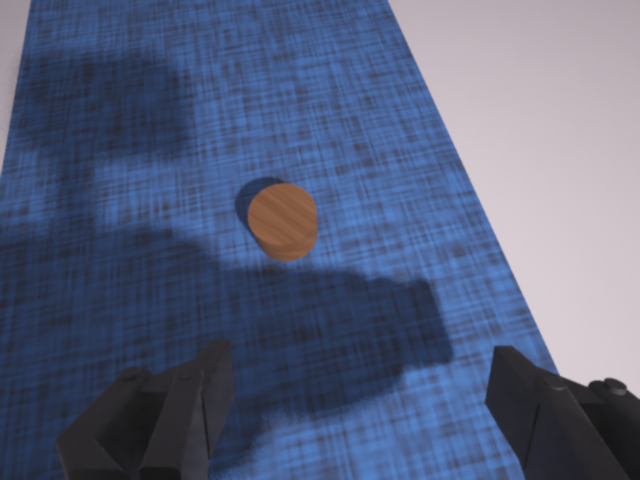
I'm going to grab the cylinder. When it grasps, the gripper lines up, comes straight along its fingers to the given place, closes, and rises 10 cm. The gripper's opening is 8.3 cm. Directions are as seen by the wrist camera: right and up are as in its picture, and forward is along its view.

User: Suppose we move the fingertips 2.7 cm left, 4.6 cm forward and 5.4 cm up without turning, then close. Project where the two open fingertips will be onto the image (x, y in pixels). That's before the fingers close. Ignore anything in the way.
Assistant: (198, 213) and (379, 215)

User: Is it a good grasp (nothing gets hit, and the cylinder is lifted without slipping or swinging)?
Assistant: Yes.

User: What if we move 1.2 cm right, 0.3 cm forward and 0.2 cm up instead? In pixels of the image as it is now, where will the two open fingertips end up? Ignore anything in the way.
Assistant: (268, 359) and (520, 365)

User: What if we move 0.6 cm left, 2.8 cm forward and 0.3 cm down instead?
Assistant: (235, 350) and (441, 355)
